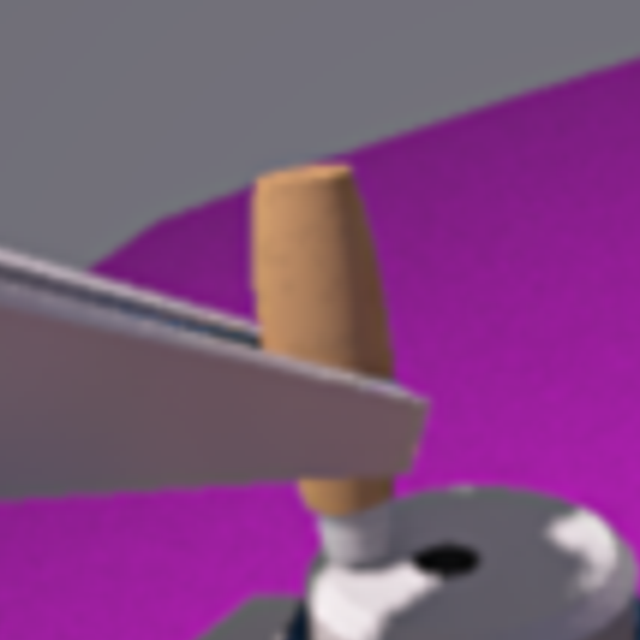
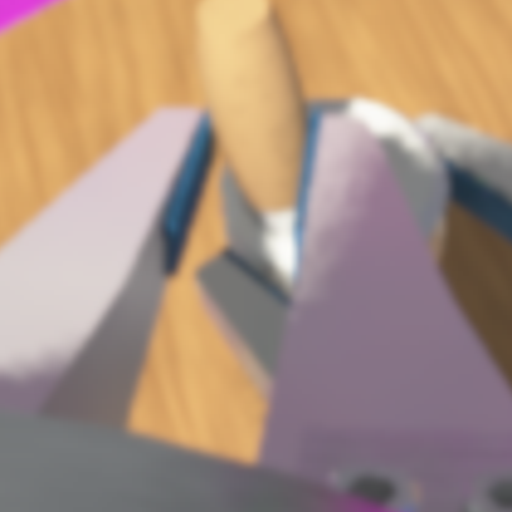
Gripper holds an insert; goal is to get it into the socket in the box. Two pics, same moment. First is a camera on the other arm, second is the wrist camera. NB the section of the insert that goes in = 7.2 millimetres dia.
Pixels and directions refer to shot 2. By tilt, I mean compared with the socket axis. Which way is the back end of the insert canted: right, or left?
It's canted left.
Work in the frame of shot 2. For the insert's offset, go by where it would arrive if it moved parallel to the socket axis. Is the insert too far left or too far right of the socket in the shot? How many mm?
Left, 6.8 mm
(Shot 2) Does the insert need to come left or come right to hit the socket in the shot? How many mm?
Right, 6.8 mm
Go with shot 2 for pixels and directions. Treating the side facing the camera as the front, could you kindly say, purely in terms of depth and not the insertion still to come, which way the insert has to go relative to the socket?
Toward the back
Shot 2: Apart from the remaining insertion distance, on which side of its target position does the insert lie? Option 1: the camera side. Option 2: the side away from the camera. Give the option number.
1
